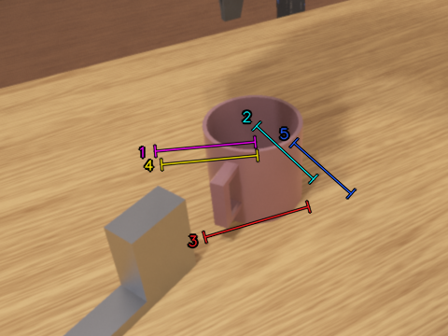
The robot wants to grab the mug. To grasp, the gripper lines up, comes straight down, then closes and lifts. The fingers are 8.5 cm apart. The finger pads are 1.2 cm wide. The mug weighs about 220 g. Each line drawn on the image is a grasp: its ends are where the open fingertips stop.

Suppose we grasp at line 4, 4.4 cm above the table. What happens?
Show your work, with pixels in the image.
Open fingertips: [161, 164] and [257, 155]
Way in: clear.
The fingers overlap it by 3.6 cm from their tips.
Width at the pads: 0.4 cm
Once gripped, the pads press on it about 5° from head-on.
Weight: about 220 g
Center of mass: [252, 168], 3.8 cm horizontally from the middle of where it's gripped
The pads can hold that.
Answer: It's held firmly, and lifts cleanly.
